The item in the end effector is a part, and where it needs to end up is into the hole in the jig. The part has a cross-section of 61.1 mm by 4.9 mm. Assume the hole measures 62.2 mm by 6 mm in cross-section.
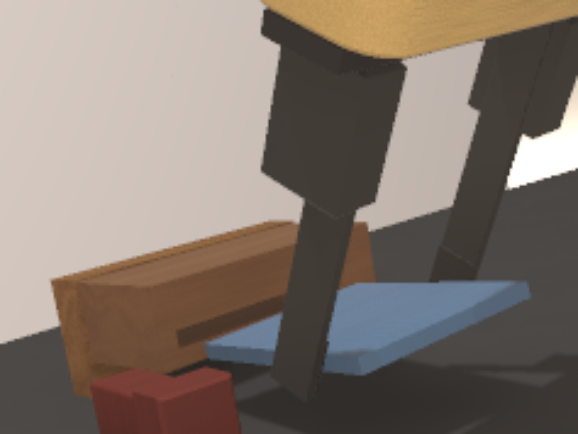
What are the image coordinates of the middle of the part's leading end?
[286, 319]
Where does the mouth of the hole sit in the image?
[249, 314]
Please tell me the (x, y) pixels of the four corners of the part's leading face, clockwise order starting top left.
[203, 344], [356, 283], [360, 296], [208, 358]
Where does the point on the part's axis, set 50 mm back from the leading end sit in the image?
[378, 322]
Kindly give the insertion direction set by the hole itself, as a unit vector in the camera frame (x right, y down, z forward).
[-0.76, -0.06, 0.65]
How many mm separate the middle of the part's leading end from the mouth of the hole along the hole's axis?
18.8 mm
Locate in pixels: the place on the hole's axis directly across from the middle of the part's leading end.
[288, 317]
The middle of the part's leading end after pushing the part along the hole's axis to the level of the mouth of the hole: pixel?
[247, 316]
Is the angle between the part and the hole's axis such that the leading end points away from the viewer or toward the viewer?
away
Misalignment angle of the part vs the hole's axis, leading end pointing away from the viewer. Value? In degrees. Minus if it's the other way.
12
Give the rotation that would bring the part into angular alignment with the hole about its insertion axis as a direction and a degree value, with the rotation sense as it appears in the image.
clockwise 4 deg
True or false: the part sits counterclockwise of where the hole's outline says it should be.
True.
